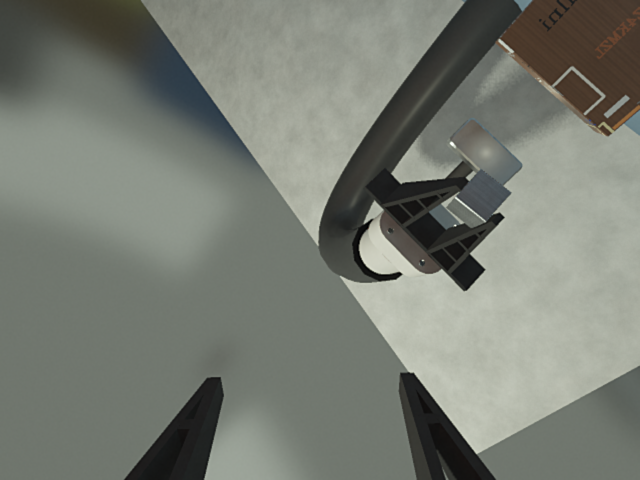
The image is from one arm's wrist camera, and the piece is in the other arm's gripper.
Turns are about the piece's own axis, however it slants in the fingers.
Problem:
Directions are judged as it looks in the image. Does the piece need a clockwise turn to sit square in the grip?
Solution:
Yes
